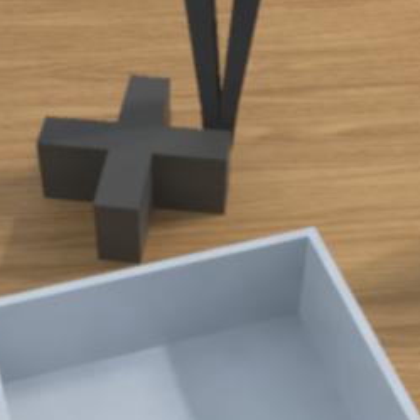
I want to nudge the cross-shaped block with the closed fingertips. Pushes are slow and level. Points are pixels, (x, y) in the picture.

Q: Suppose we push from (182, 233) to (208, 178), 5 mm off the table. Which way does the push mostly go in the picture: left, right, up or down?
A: up

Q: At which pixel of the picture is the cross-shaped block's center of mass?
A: (135, 165)

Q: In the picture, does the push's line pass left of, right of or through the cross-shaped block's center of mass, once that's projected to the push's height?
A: Right of it

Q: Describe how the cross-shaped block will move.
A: It slides, and turns counterclockwise by about 30° (seen from above).
